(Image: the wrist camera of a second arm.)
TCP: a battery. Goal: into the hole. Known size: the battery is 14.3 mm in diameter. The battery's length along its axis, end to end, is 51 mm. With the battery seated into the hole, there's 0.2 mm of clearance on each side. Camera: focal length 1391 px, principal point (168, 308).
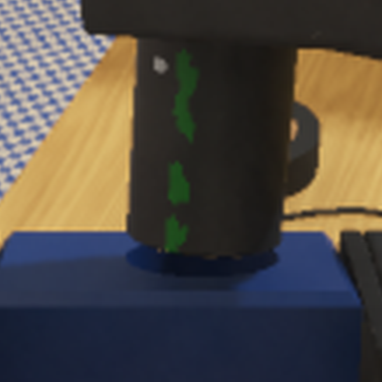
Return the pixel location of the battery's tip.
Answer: (203, 238)

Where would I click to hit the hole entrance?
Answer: (202, 256)

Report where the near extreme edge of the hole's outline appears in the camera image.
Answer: (202, 277)

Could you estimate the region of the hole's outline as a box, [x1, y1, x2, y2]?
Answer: [125, 237, 279, 277]

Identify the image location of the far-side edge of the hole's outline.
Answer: (202, 237)

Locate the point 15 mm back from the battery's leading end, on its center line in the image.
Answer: (215, 75)

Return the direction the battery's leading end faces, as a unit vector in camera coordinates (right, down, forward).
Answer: [-0.06, 0.95, 0.29]

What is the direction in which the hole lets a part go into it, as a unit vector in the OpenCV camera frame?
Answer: [0.00, 0.96, 0.29]

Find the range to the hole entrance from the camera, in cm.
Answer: 13.3 cm

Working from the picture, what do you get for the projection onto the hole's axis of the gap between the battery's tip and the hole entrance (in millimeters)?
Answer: 2.7 mm

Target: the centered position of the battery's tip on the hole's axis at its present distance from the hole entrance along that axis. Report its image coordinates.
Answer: (202, 228)

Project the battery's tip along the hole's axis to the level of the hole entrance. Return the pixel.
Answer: (203, 267)

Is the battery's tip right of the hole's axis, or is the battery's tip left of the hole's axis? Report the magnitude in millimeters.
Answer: right, 0.1 mm

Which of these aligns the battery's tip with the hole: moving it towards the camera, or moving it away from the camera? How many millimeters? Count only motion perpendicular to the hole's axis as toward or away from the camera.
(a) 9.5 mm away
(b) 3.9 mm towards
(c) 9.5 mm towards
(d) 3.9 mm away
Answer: d

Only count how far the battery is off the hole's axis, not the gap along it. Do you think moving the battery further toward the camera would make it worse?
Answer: Yes

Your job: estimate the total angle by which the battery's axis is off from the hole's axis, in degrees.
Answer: 4°
